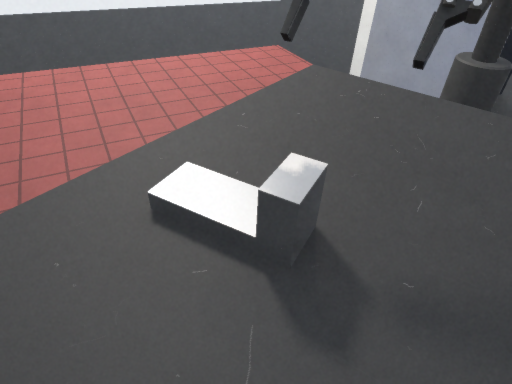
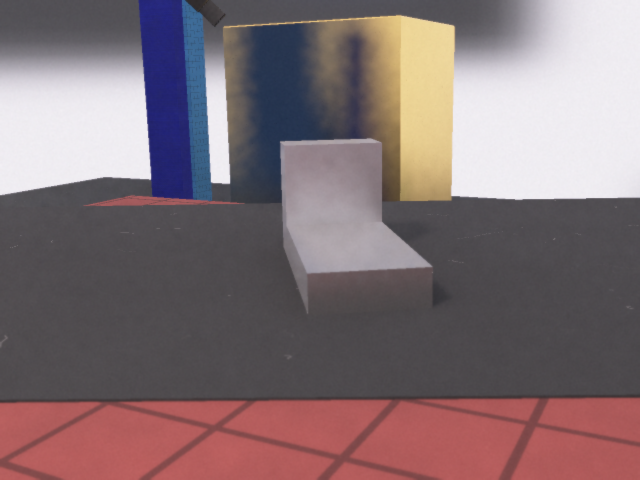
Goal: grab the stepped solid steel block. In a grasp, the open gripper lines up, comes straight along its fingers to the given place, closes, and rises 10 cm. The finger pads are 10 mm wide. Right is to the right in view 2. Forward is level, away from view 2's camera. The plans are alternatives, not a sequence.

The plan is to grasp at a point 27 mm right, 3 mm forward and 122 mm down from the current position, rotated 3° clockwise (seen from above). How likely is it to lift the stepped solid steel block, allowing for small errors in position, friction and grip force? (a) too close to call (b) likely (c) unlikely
c

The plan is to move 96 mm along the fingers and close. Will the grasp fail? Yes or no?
Yes

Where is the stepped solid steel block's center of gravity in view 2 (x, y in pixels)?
(339, 227)

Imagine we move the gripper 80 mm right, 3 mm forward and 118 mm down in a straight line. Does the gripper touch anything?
Yes

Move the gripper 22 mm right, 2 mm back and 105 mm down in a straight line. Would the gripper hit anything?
No
